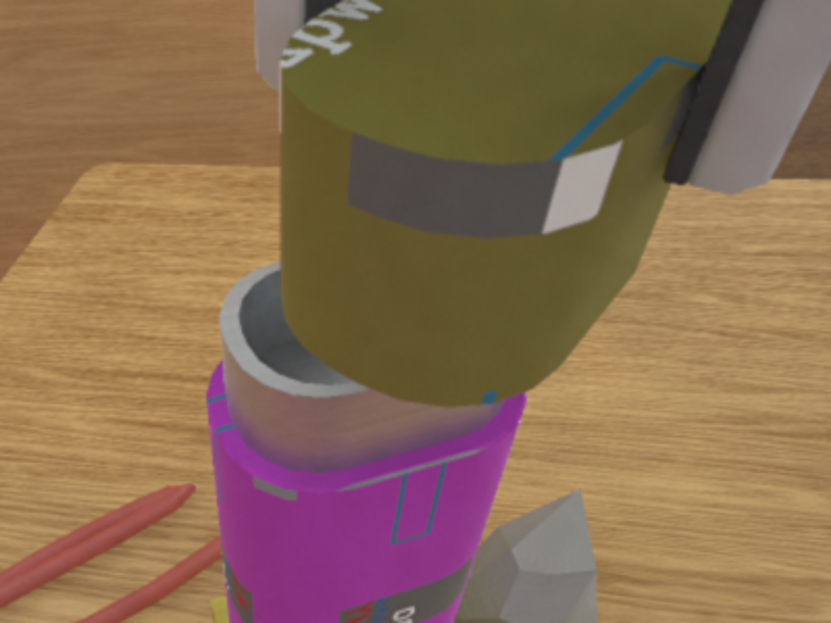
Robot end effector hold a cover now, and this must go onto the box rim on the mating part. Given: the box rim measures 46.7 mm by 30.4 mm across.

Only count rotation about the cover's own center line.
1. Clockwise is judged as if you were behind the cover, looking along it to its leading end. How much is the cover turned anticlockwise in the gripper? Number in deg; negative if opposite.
-11
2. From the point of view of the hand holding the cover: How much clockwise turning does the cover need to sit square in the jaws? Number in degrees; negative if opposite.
-11
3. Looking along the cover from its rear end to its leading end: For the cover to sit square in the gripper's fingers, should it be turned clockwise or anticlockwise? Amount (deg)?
11° anticlockwise
